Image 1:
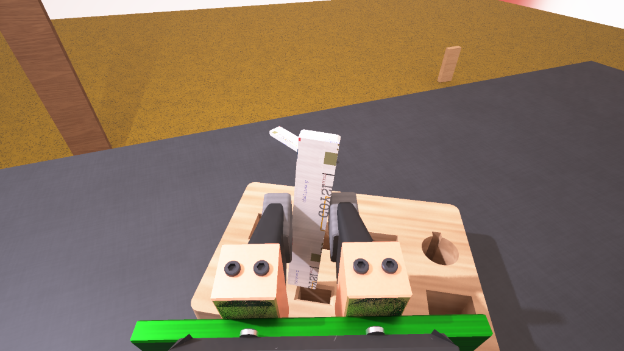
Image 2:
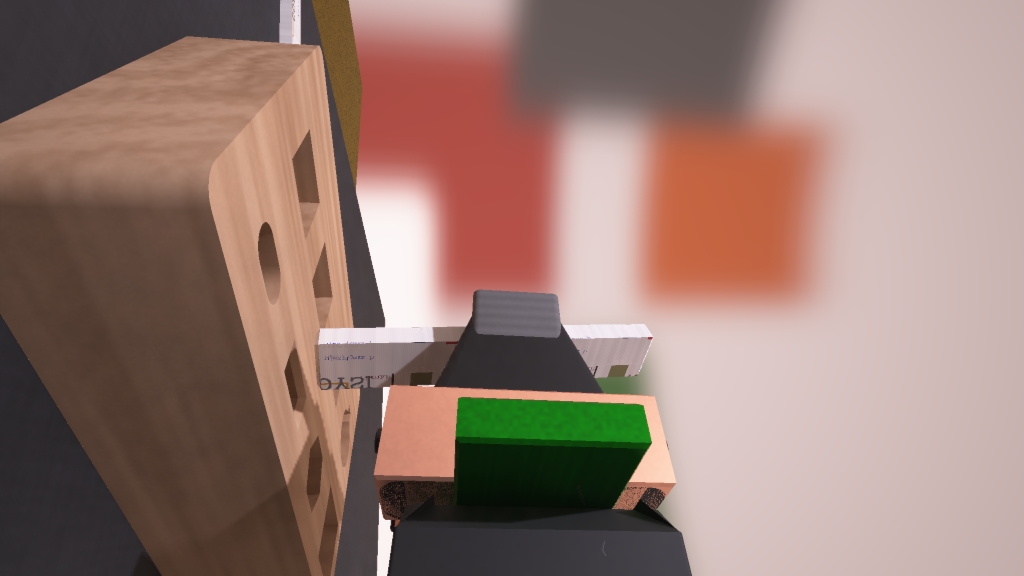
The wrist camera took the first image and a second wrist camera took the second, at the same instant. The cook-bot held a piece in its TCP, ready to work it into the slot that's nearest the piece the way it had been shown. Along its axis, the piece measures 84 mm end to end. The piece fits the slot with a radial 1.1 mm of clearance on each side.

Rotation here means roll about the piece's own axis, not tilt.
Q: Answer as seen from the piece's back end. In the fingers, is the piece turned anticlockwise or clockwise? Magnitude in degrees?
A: 10° clockwise

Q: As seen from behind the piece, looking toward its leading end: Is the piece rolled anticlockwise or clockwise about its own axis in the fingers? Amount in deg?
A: 10° clockwise

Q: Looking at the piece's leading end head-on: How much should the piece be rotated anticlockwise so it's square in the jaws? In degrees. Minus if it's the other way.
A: -10

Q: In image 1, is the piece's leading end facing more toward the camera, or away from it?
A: away
